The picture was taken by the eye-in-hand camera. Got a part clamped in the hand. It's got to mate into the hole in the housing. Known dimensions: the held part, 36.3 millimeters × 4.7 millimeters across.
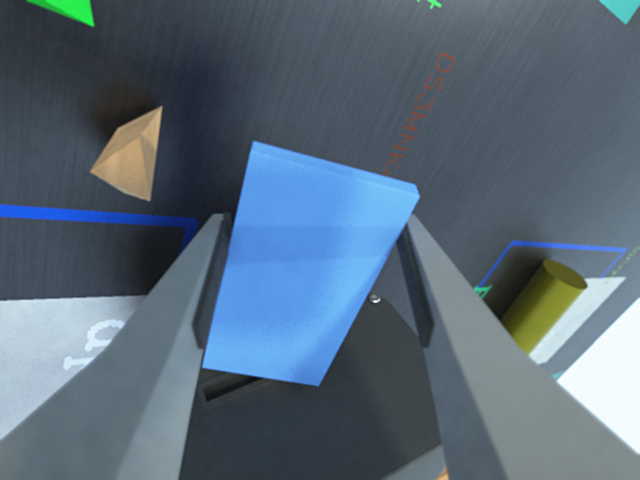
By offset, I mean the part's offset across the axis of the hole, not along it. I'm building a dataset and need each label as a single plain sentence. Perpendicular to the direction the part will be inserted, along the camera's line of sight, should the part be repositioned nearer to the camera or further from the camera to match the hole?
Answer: It should be repositioned further from the camera.
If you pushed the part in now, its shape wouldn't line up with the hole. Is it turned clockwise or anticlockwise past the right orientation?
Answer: It's turned clockwise past it.
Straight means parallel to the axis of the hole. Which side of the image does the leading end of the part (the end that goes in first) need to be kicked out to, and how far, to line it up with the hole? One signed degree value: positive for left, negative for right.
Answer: -16°
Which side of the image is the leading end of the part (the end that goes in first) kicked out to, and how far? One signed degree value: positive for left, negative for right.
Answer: 16°
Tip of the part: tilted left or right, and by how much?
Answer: Left by 16°
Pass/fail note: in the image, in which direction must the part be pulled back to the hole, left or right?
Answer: Left
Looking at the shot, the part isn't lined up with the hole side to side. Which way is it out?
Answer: Right
